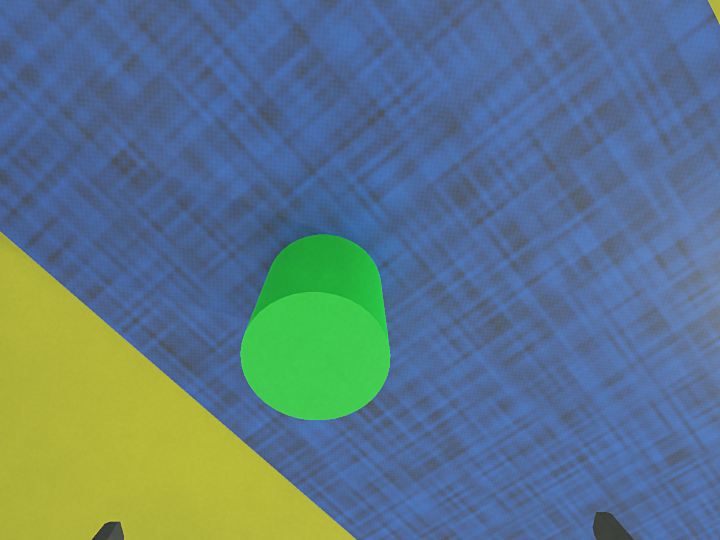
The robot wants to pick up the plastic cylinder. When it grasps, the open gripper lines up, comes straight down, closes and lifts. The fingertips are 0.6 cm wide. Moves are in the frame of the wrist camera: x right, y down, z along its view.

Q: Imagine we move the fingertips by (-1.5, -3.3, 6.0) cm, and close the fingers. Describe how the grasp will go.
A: It's held firmly, and lifts cleanly.

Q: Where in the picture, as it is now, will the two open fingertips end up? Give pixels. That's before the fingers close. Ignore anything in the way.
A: (161, 343) and (470, 338)

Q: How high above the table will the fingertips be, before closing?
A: 3.3 cm

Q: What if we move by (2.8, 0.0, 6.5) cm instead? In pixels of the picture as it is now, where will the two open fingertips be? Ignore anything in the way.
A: (287, 434) and (587, 428)

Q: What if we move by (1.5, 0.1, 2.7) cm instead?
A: (221, 482) and (601, 475)
